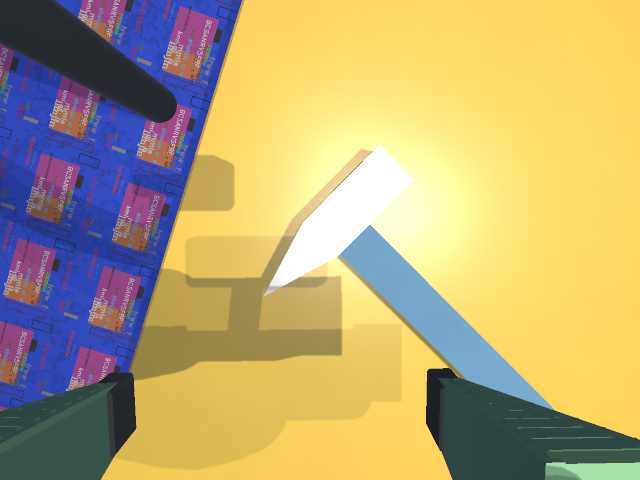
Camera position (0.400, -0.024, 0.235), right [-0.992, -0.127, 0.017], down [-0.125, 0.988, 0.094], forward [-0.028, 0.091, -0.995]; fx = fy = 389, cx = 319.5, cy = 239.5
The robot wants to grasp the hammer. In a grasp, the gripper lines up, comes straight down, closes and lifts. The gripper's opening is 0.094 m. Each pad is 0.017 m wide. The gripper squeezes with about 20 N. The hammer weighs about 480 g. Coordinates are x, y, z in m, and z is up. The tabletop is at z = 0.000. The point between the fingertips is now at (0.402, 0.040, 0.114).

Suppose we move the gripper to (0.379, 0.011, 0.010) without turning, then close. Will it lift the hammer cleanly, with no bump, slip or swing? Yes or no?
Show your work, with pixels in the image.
Open fingertips: (259, 267) and (420, 265)
Their height above the table: 0.010 m
Way in: a finger hits the hammer at (425, 283).
Answer: No

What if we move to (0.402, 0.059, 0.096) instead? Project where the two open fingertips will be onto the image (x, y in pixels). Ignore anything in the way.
(152, 424) and (405, 420)

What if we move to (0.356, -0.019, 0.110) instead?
(299, 236) and (589, 233)

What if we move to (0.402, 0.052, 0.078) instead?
(172, 383) and (397, 380)

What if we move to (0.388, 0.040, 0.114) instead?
(178, 405) and (467, 401)
